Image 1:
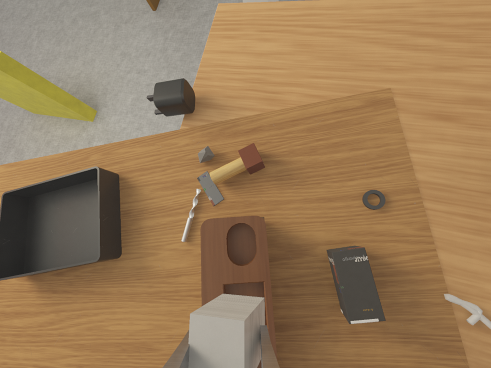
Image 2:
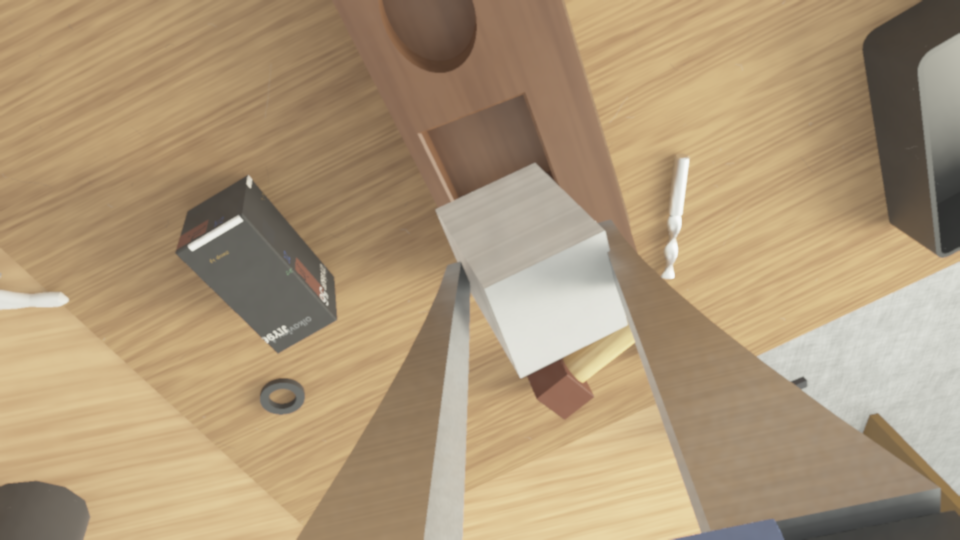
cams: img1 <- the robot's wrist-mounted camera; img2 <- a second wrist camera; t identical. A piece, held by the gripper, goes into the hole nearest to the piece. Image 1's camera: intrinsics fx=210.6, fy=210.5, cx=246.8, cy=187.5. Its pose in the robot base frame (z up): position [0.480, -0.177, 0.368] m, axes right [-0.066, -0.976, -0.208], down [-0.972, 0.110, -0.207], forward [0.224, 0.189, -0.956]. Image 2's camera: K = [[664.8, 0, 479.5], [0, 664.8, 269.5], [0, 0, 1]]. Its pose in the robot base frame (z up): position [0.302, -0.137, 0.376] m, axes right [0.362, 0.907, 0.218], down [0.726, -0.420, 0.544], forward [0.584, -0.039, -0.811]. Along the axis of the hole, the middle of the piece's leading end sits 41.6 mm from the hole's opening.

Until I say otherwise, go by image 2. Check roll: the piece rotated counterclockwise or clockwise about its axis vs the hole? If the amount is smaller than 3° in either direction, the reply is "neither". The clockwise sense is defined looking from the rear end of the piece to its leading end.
clockwise
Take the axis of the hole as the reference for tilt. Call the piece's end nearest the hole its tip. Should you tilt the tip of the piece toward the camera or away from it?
toward
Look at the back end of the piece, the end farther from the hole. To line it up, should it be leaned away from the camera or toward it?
Away
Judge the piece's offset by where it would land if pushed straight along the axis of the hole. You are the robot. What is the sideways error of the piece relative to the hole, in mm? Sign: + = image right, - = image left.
+1 mm
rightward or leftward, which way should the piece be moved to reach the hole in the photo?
leftward
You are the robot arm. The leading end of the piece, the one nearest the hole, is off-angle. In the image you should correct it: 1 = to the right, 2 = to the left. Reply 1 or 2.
1
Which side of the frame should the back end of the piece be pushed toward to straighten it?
Left
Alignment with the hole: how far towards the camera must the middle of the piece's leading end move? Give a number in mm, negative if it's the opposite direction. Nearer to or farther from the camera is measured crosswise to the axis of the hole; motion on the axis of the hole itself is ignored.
2
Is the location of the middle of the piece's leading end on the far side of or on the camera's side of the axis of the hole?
far side
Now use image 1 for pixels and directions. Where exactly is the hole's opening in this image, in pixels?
(245,305)
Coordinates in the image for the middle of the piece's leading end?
(242,320)
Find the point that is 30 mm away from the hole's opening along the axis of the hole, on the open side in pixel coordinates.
(243,317)
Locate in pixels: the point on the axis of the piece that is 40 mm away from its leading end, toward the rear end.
(219,346)
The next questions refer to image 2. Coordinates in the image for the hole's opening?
(490,160)
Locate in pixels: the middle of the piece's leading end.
(501,229)
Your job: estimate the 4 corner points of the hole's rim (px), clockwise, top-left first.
(421,134), (523,95), (556,185), (461,218)
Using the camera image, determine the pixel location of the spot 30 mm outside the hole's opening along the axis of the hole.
(496,204)
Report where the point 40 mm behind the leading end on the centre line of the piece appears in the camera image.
(552,297)
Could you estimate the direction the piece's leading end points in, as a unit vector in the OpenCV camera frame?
[-0.32, -0.50, 0.80]
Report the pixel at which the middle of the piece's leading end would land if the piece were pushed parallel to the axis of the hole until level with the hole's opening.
(493,165)
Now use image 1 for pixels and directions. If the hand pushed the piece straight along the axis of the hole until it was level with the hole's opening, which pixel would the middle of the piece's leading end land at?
(244,303)
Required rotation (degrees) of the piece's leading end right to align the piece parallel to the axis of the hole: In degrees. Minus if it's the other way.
-17
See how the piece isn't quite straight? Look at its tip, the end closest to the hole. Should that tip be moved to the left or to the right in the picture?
Left
